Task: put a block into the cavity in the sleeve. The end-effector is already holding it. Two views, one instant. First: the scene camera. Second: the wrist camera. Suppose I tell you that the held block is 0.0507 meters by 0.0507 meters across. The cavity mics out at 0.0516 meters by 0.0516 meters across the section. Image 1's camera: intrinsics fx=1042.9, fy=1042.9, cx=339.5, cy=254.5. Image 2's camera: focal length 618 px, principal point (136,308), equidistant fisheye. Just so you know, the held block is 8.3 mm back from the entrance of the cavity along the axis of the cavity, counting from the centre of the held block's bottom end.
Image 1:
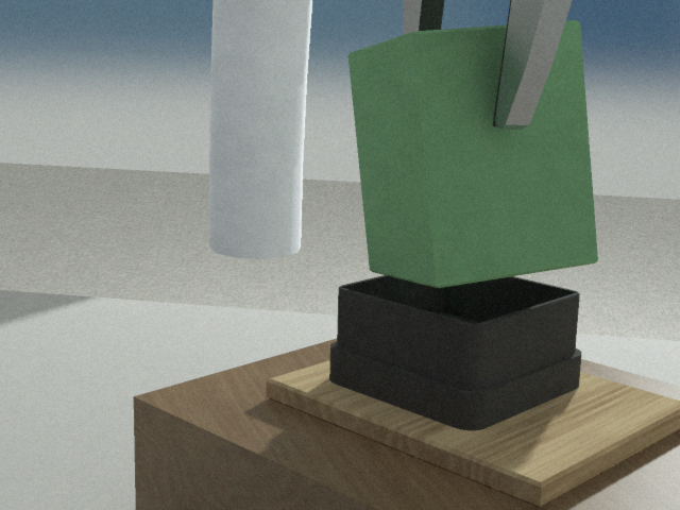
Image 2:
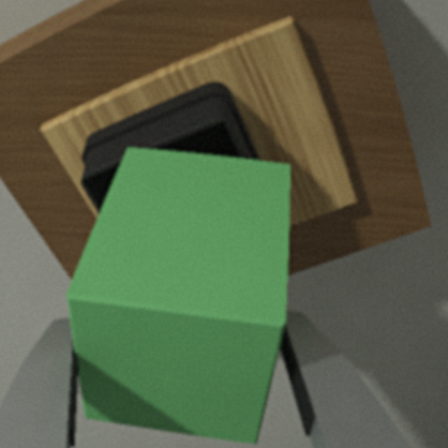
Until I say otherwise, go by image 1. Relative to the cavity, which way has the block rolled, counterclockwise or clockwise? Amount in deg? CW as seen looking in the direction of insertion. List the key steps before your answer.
Across its leading end, its midline runs from (403,279) to (549,257)
Matched to the cavity, that would run from (425,281) to (525,255)
So it's rolled about 26° clockwise
Final answer: 26° clockwise

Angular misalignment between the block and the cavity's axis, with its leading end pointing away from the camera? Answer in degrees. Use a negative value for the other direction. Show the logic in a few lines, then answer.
If it were straight, the block would be seen about 76° from end-on
It's seen about 82° from end-on
Its rear end leans 82 - 76 = 6° away from the camera, so its leading end points towards the camera
Final answer: -6

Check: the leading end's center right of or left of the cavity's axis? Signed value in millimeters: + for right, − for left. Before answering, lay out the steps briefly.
Leading end at (478,268), cavity at (459,289)
Gap along the axis ≈ 8.3 mm
Pushed straight in, it lands at (476,294)
Its miss has a component of 17.8 px right
Scale that way ≈ 3.31 px/mm
Offset = 17.8 / 3.31 = 5.4 mm
Final answer: 5.4

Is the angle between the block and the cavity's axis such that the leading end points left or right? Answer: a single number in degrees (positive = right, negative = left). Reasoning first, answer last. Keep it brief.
Leading end at (478,268)
50 mm back along its center line: (463,100)
If it were straight, that would be at (488,100)
The difference has a component of 24.5 px left
At about 3.45 px/mm, that's 24.5 / 3.45 = 7.1 mm
Its rear end leans asin(7.1 / 50) = 8° that way, so its leading end points right
Final answer: 8

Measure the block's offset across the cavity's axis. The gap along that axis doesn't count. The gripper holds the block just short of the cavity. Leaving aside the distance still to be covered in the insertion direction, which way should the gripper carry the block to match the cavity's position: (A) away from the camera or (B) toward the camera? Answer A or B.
A
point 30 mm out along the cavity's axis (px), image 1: (464,193)
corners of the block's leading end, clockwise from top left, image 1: (372,272), (511,251), (594,263), (438,288)
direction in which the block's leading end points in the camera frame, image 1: [0.10, 0.99, 0.11]
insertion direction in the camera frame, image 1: [-0.03, 0.97, 0.23]
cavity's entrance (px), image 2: (183,211)
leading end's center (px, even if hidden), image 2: (204,218)
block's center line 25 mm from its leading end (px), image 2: (194,267)
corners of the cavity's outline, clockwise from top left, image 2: (82,180), (224,121), (278,242), (149,287)
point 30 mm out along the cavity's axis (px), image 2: (184,262)
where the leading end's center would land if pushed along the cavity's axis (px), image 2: (204,205)
